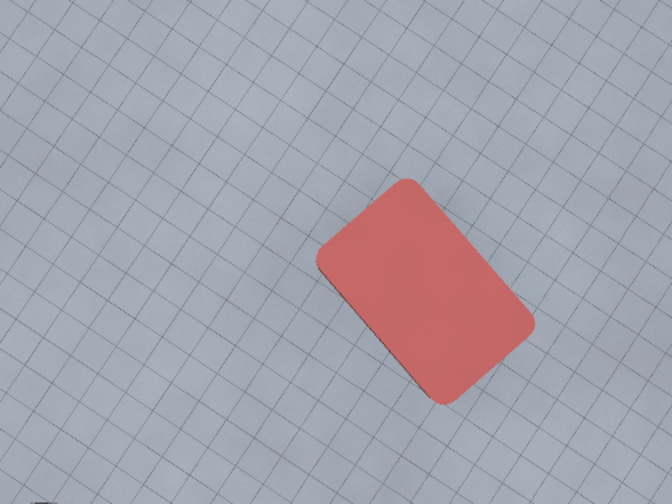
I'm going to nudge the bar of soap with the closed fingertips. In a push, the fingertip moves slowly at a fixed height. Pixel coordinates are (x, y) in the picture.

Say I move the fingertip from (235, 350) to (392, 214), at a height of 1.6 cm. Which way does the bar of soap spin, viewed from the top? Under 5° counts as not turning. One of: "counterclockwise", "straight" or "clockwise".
clockwise
